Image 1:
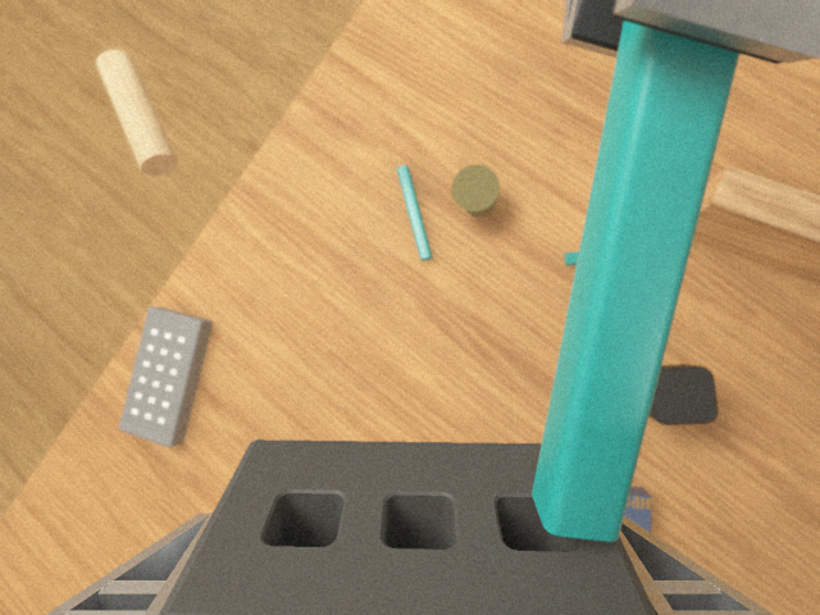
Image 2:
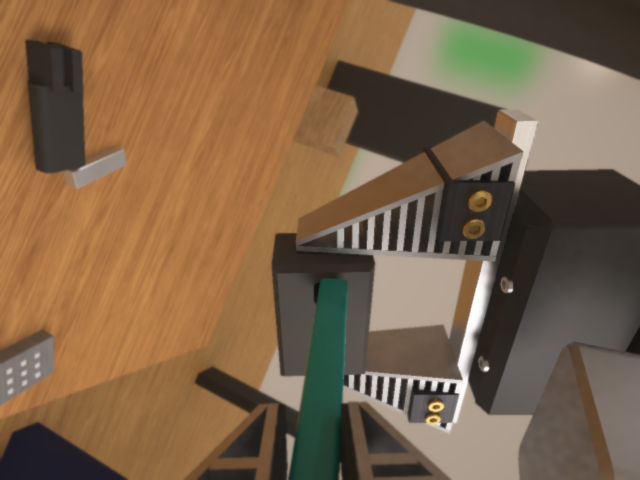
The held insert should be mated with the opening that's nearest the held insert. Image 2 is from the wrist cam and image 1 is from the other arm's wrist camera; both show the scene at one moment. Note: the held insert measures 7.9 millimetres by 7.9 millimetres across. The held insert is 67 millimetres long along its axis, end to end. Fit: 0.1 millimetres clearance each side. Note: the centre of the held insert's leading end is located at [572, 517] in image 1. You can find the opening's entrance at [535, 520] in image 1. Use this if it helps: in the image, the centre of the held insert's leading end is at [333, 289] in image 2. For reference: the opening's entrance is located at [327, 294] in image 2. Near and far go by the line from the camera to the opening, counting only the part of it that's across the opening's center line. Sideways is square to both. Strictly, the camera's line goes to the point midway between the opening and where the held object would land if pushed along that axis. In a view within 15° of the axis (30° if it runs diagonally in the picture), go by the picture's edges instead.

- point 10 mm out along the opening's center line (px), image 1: [543, 447]
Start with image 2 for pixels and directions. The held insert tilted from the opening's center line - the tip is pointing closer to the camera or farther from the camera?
farther
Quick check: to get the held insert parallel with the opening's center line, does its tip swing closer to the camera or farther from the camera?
closer
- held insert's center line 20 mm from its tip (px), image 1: [610, 345]
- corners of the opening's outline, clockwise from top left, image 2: [313, 283], [341, 283], [340, 304], [313, 304]
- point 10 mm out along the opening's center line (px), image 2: [328, 317]
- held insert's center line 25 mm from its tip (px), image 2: [327, 348]
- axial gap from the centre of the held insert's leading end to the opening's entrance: 2 mm
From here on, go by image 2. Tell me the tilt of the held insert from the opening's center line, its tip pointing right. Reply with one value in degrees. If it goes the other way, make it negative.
+6
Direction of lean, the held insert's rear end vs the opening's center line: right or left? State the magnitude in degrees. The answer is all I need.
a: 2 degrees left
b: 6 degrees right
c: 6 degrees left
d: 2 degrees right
c
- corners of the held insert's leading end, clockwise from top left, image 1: [533, 494], [592, 500], [615, 543], [548, 535]
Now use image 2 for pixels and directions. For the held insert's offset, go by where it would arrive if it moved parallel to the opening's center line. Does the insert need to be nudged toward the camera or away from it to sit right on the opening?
Away from it
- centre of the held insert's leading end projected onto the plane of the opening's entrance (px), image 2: [333, 284]
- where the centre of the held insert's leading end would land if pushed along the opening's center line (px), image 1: [569, 532]
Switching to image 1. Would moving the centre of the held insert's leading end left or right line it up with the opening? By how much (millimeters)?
4 mm left
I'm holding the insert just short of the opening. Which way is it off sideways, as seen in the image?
Right.
